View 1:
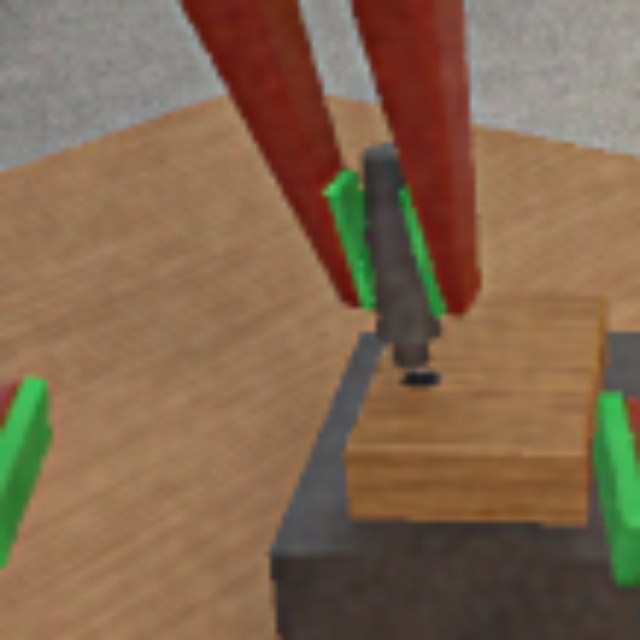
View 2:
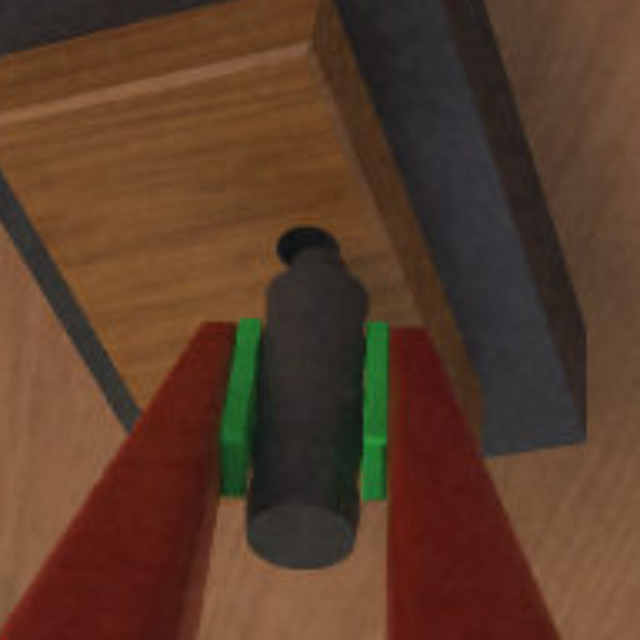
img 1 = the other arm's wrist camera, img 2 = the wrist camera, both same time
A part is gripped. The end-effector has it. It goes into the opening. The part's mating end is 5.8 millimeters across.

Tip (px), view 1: [412, 363]
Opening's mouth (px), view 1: [421, 379]
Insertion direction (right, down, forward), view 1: [0.06, 0.88, 0.46]
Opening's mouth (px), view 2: [308, 251]
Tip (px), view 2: [319, 267]
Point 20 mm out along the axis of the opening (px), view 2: [283, 386]
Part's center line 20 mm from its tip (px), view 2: [309, 416]
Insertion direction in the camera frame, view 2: [0.08, -0.70, 0.71]
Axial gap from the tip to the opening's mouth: 0.3 cm
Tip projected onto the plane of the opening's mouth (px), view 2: [322, 252]
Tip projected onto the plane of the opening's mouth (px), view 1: [413, 377]
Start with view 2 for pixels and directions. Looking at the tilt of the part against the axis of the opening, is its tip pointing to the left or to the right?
Left
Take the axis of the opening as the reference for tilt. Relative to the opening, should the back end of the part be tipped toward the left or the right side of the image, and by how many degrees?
Toward the left side, 4 degrees
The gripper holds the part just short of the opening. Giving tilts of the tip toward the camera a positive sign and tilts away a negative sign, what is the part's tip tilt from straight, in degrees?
+3°
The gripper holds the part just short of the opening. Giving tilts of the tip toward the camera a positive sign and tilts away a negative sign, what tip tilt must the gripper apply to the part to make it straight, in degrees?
-3°
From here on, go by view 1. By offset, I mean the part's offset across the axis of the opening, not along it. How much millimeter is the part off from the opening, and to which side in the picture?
1 mm to the left
